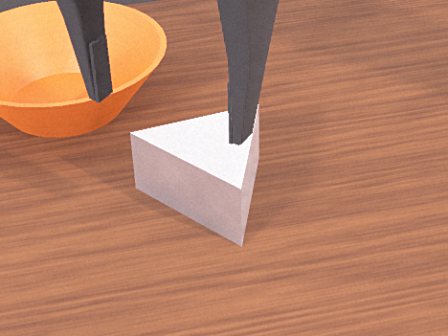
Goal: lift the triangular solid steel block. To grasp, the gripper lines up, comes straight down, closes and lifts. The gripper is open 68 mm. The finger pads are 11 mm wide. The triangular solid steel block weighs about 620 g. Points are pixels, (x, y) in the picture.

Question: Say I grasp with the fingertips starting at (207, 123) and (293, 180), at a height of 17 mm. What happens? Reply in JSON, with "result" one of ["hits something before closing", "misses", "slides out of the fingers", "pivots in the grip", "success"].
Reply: {"result": "slides out of the fingers"}
